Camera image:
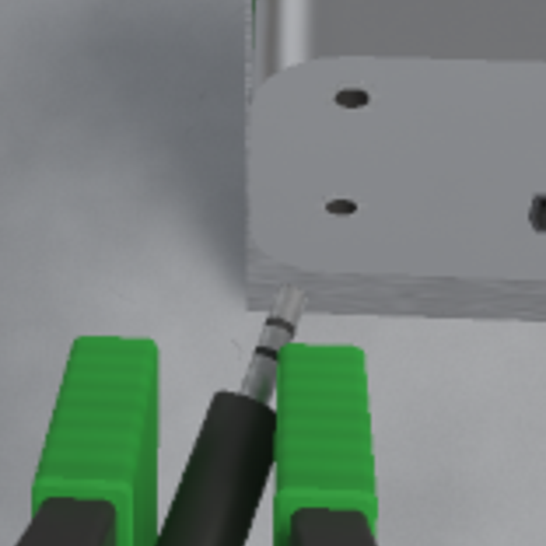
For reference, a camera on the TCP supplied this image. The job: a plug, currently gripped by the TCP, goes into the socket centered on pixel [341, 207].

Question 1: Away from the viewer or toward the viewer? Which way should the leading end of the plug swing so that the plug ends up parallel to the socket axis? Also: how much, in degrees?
away, 2.6°
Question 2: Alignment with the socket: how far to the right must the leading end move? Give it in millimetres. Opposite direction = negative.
5.7
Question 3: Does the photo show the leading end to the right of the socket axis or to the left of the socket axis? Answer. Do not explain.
left
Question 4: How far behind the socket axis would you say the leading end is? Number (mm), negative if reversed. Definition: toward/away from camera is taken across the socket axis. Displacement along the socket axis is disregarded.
-16.5
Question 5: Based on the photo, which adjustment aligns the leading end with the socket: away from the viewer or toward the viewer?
away
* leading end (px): (294, 289)
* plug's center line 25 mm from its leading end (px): (211, 515)
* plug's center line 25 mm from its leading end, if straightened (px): (290, 529)
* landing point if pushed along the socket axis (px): (296, 138)
